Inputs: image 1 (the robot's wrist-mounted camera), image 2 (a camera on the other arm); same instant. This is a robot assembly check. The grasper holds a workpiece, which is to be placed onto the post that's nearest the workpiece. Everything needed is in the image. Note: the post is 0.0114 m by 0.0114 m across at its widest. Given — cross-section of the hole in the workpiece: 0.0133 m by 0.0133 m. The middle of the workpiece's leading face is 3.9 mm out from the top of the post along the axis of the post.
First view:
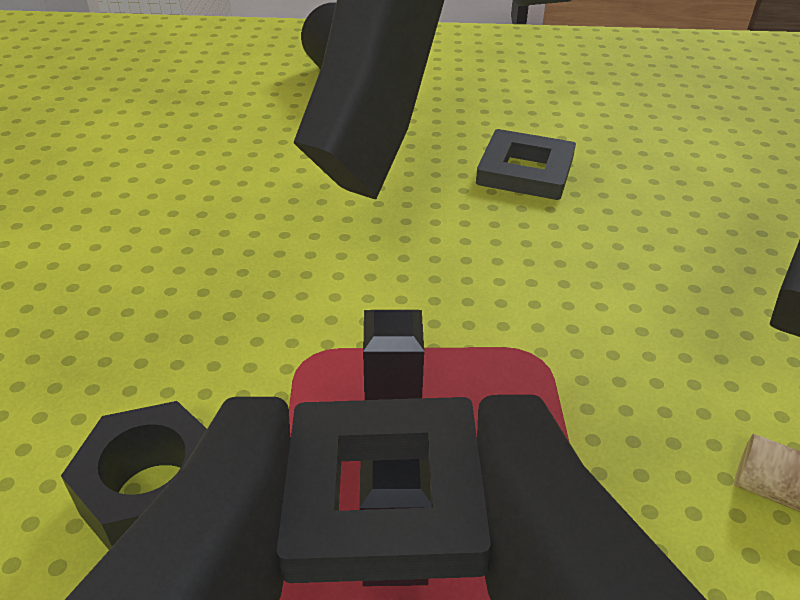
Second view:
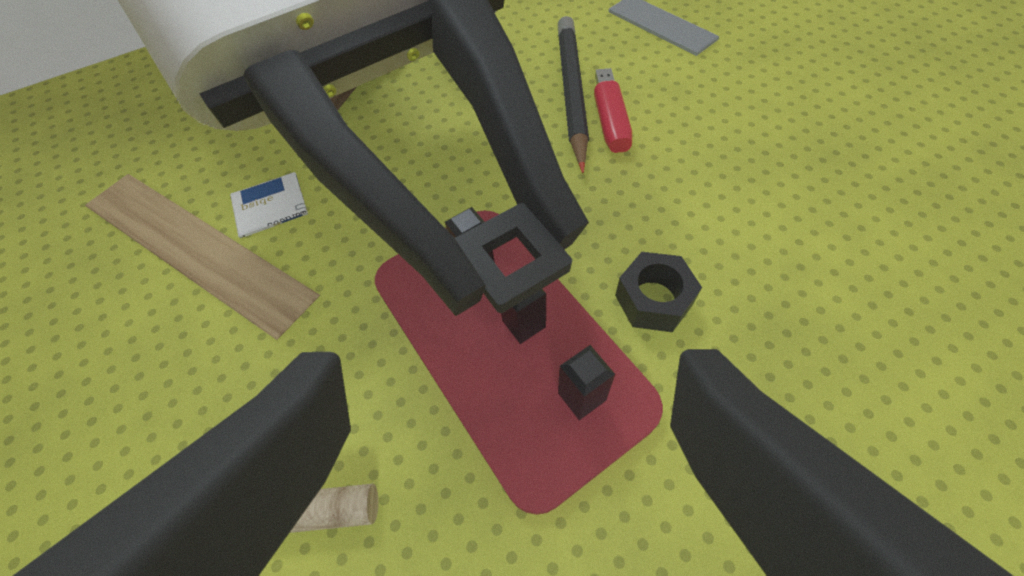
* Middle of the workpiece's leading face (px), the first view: (385, 495)
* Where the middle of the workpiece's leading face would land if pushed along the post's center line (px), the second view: (512, 267)
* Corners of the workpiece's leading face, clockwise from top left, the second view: (451, 251), (521, 213), (572, 271), (499, 315)
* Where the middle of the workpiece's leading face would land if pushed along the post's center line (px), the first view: (385, 510)
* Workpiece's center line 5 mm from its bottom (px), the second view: (511, 252)
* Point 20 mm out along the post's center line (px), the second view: (517, 249)
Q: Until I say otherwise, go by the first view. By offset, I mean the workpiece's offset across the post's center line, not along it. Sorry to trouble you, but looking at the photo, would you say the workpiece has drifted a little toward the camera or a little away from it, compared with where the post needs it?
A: toward
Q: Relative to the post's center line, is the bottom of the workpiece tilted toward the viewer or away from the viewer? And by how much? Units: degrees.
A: Toward, 4 deg
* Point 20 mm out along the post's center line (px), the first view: (397, 383)
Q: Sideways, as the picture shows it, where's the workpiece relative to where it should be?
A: Too far left
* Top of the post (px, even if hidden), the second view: (520, 286)
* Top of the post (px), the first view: (396, 468)
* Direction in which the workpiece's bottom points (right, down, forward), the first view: [0.03, 0.79, 0.62]
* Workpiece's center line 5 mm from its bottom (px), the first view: (383, 473)
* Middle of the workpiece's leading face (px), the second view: (511, 261)
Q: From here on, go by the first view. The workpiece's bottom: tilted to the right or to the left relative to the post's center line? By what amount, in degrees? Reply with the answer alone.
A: Right, 2 deg
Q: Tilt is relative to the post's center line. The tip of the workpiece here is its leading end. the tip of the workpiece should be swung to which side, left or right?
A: left
